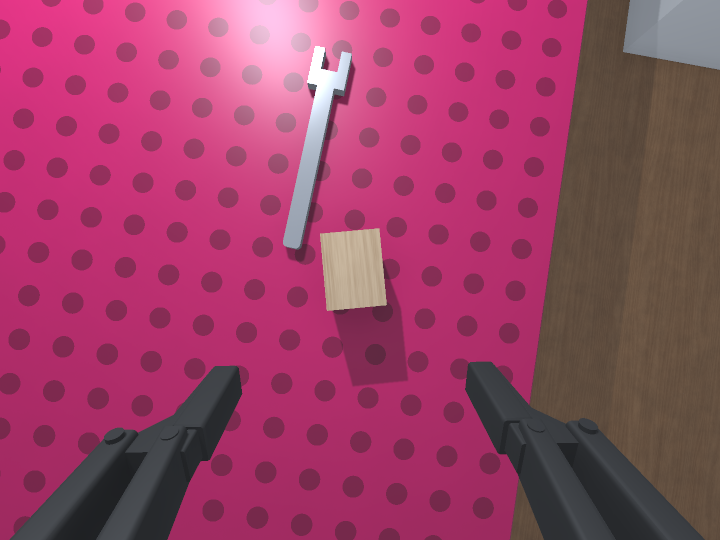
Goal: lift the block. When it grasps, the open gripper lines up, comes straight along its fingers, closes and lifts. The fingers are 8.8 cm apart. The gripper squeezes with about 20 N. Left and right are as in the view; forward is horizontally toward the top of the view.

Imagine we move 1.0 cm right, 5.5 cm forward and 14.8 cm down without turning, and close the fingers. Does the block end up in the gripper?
Yes

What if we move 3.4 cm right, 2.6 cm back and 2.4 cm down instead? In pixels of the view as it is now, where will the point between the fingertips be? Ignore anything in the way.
(426, 418)

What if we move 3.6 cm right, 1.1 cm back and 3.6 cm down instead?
(424, 380)

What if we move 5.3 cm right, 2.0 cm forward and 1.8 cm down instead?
(470, 321)

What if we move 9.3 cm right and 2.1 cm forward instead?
(587, 324)
